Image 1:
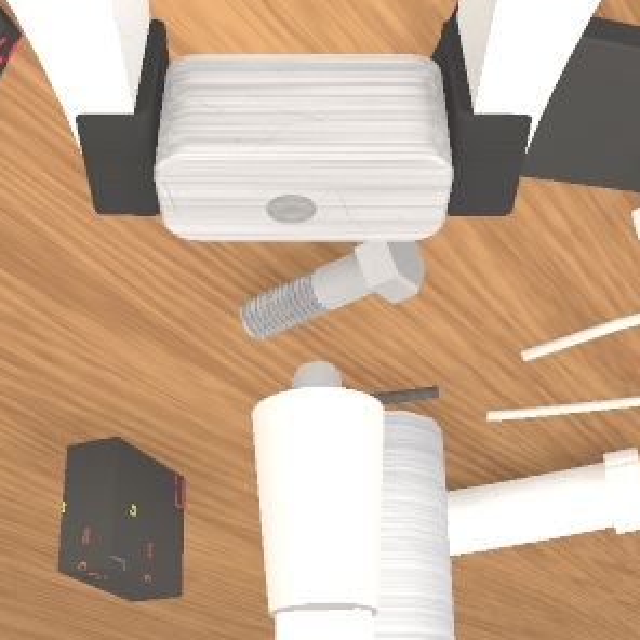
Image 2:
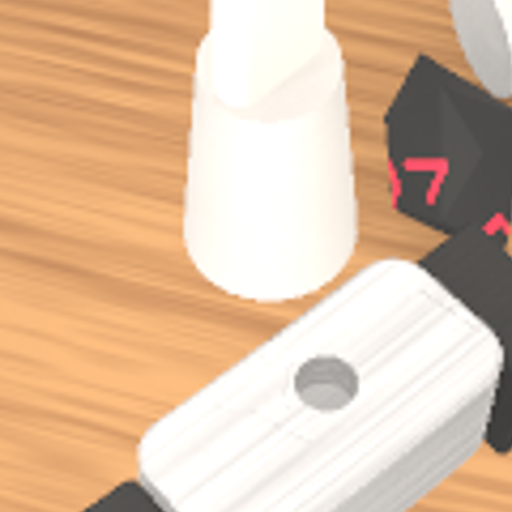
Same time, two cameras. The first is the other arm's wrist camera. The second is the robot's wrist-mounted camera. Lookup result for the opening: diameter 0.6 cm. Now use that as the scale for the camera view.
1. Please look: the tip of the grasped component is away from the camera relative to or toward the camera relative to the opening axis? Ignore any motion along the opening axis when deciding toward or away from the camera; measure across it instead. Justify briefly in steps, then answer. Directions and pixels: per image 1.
Image 1: leading end at (316, 369), opening at (291, 209)
Image 2: leading end at (270, 261), opening at (326, 383)
Let g be the gap along the axis, d the offset away from image 1's camera, and s the offset to the right in image 1
s ≈ 3.0 mm
In image 1 it looks 18.1 mm out along the axis: 0.81 g + 0.58 d - 0.01 s = 18.1
In image 2 it looks -5.8 mm across the axis (right is positive): -0.74 d - 0.68 s = -5.8
Solving: g = 18.7 mm, d = 5.1 mm
=> Away
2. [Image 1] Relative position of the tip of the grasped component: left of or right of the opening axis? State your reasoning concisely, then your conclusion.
Leading end at (316, 369), opening at (291, 209)
Gap along the axis ≈ 18.6 mm
Pushed straight in, it lands at (316, 233)
Its miss has a component of 24.8 px right
Scale that way ≈ 8.28 px/mm
Offset = 24.8 / 8.28 = 3.0 mm
=> Right
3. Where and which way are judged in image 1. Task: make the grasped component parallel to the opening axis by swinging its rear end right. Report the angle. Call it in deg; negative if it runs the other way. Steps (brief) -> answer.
Leading end at (316, 369)
20 mm back along its center line: (321, 539)
If it were straight, that would be at (316, 538)
The difference has a component of 4.9 px right
At about 9.64 px/mm, that's 4.9 / 9.64 = 0.5 mm
Its rear end leans asin(0.5 / 20) = 1° that way, so its leading end points left
=> -1
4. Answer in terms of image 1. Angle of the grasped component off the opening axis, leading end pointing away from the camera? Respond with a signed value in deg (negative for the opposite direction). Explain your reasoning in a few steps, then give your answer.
Leading end at (316, 369)
20 mm back along its center line: (321, 539)
If it were straight, that would be at (316, 538)
The difference has a component of 0.8 px away from the camera
At about 2.79 px/mm, that's 0.8 / 2.79 = 0.3 mm
Its rear end leans asin(0.3 / 20) = 1° that way, so its leading end points toward the camera
=> -1
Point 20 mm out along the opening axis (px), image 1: (289, 359)
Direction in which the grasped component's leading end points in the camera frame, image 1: [-0.01, -0.77, 0.64]
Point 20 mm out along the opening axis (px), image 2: (337, 271)
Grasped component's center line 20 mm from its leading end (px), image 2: (269, 127)
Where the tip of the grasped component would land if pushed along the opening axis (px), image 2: (265, 365)
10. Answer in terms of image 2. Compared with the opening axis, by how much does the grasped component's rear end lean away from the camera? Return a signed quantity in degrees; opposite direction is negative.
0
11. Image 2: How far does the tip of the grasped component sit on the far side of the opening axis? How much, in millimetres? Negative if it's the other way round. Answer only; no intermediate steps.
+1.5
